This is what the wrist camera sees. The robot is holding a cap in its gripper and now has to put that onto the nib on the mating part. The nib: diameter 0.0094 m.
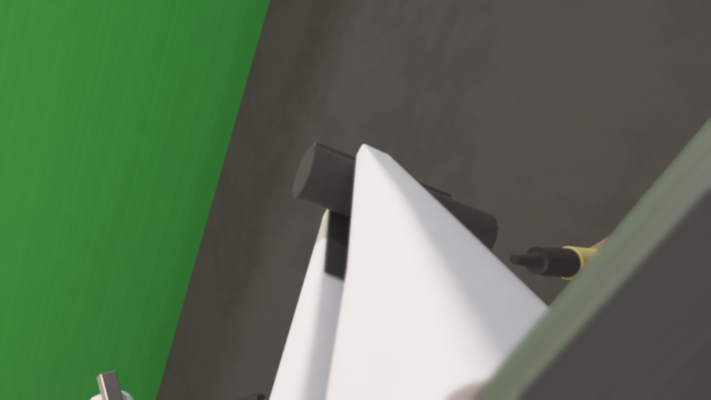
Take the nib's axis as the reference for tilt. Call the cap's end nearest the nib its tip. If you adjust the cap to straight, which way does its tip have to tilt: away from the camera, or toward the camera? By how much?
Away from the camera, 18 degrees

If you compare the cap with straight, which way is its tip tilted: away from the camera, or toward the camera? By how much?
Toward the camera, 18 degrees

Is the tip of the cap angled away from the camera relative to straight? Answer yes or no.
no

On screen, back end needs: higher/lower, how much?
Lower, 13°

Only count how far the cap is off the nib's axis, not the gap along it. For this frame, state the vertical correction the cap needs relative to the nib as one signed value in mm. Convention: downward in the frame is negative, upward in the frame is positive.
-5.5 mm

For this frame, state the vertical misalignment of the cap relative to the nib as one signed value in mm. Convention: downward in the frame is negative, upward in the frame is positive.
+5.5 mm

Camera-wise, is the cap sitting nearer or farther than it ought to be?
farther

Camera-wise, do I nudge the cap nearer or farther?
nearer
